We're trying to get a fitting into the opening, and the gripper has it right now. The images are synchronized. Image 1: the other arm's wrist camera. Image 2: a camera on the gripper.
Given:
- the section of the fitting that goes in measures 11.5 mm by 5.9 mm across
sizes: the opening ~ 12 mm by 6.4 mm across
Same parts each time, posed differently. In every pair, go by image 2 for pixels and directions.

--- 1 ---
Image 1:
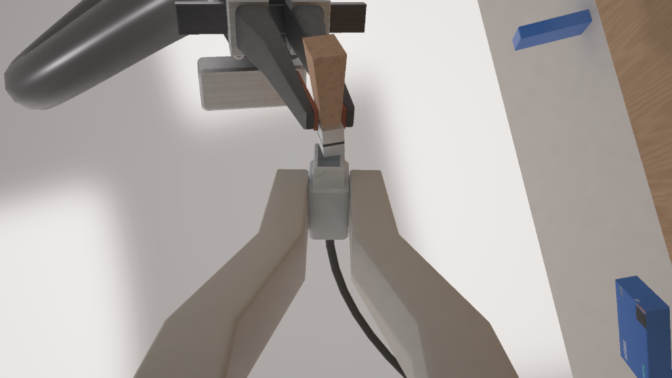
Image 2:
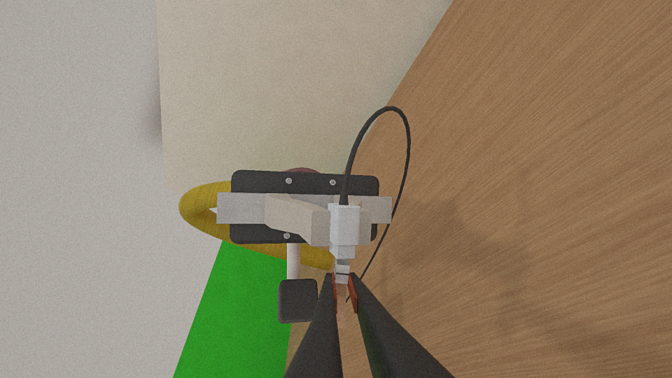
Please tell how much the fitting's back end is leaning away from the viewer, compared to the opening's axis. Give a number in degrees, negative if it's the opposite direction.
3

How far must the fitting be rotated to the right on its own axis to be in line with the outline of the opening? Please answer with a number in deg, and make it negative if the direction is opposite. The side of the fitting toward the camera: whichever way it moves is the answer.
13

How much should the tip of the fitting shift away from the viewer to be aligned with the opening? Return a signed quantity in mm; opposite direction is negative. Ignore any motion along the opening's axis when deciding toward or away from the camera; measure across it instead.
1.4

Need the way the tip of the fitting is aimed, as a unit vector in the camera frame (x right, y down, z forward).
[0.11, -0.99, -0.08]

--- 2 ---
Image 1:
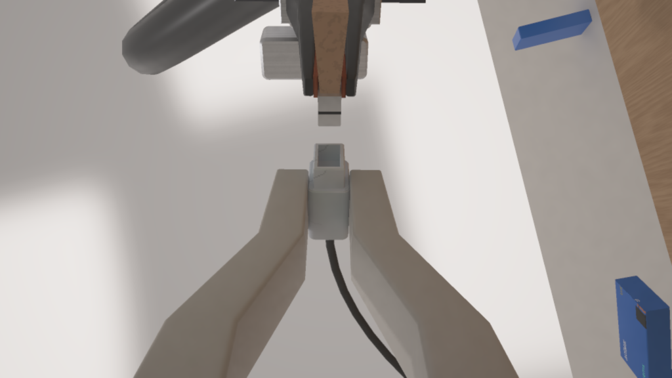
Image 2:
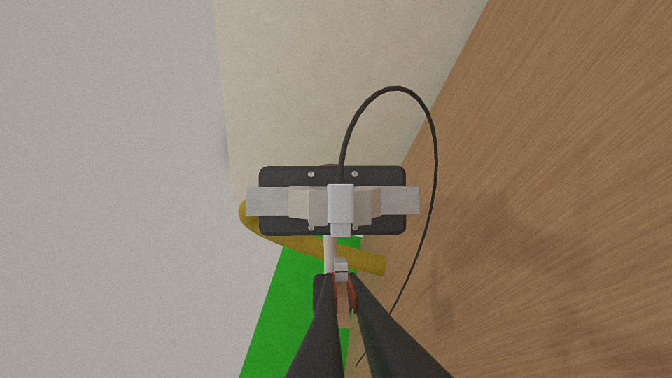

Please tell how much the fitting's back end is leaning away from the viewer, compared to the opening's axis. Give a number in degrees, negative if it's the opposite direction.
0

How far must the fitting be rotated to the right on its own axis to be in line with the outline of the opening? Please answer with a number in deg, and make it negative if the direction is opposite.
0

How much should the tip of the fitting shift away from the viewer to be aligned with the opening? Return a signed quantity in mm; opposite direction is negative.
0.0

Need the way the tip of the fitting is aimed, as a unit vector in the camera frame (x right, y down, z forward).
[-0.01, -1.00, 0.01]

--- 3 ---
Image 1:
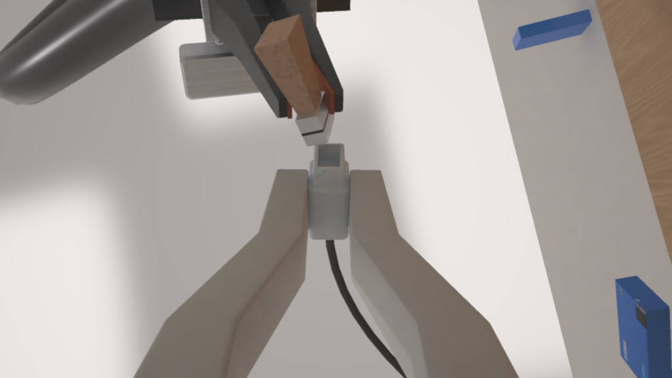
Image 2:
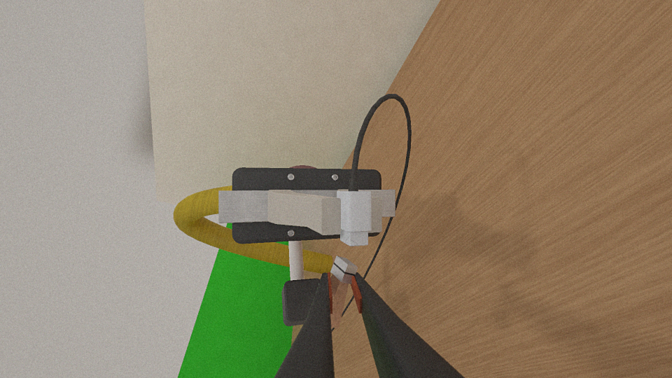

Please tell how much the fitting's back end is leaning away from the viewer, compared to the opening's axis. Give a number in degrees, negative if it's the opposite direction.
-3

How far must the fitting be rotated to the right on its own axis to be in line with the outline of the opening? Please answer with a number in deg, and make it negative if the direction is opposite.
-10

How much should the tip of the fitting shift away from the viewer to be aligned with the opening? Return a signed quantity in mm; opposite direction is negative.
-2.6

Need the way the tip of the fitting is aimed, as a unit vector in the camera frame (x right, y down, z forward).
[0.35, -0.94, 0.03]

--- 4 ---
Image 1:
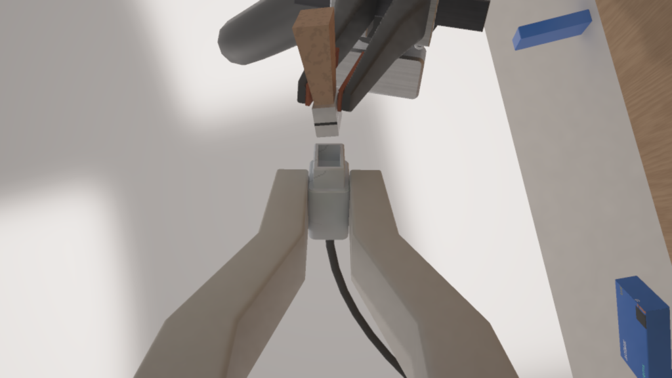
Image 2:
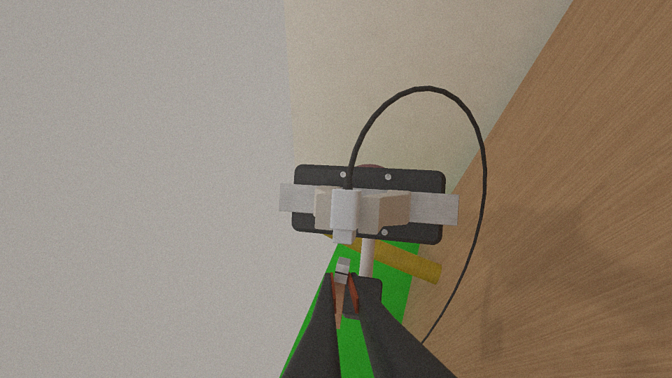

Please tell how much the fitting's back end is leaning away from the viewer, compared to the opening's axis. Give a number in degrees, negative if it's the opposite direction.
2

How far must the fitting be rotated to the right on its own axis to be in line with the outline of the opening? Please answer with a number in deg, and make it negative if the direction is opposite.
-5

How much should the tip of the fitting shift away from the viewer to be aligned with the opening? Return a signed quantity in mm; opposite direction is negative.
-1.5

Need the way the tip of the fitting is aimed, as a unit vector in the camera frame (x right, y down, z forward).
[0.19, -0.98, -0.06]
